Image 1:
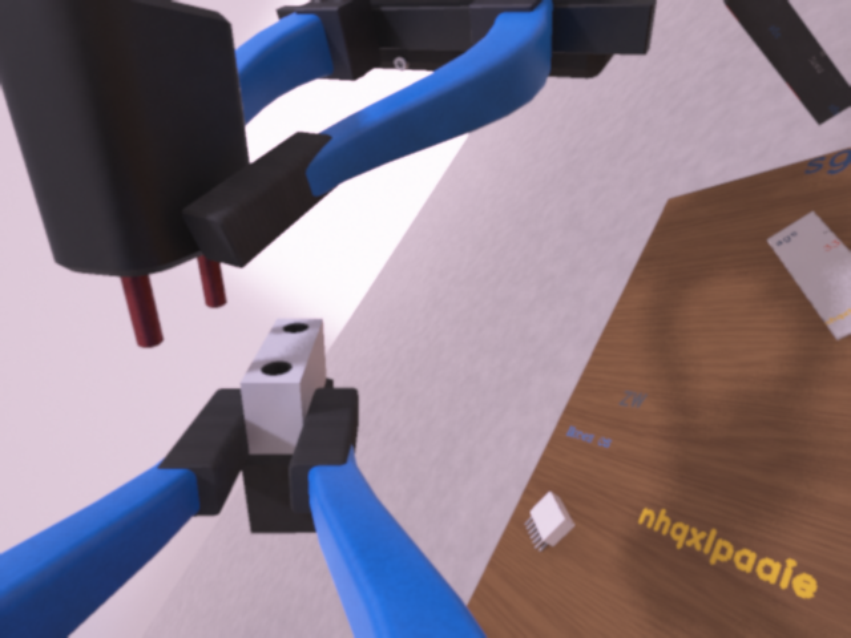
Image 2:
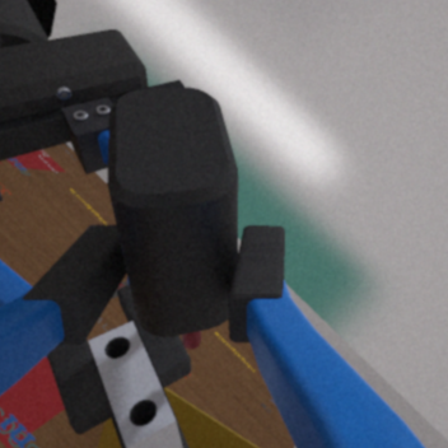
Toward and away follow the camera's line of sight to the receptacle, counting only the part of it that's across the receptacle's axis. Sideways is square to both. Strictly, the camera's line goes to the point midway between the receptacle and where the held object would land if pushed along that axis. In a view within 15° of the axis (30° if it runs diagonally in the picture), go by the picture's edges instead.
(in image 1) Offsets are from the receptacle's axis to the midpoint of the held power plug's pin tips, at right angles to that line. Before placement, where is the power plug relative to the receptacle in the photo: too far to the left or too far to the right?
It's too far to the left.
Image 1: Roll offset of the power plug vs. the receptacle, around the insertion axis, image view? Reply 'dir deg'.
cw 17
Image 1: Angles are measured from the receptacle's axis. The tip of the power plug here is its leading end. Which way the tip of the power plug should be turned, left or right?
It should be turned to the left.
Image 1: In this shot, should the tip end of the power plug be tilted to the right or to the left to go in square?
It should be tilted to the left.
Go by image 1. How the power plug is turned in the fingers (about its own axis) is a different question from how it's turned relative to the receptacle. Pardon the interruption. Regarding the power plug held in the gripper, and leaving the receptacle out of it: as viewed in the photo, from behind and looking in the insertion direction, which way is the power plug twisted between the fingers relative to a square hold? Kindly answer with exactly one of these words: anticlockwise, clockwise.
anticlockwise
